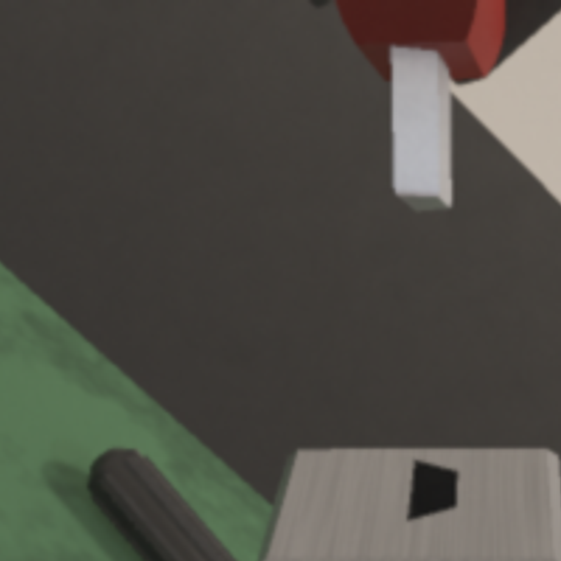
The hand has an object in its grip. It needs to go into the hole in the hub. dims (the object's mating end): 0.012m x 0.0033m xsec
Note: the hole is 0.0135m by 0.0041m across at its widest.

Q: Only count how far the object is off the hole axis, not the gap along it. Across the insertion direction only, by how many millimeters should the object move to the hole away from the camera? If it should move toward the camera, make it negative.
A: -4.1 mm
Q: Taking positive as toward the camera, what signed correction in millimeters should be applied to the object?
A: +4.1 mm
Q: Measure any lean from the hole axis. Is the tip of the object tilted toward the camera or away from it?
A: toward
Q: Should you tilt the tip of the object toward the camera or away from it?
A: away
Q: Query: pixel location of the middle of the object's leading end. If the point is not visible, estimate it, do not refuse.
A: (425, 202)
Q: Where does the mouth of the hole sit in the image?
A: (434, 489)
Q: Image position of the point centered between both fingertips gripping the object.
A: (382, 32)
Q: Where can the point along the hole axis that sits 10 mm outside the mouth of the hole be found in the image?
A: (431, 380)
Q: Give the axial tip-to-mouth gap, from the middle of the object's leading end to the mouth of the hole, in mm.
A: 23.7 mm
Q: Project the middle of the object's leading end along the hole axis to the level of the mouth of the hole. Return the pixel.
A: (433, 470)
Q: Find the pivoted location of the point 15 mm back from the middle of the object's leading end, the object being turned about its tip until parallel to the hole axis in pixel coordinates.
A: (420, 4)
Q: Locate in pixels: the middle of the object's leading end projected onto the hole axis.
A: (426, 215)
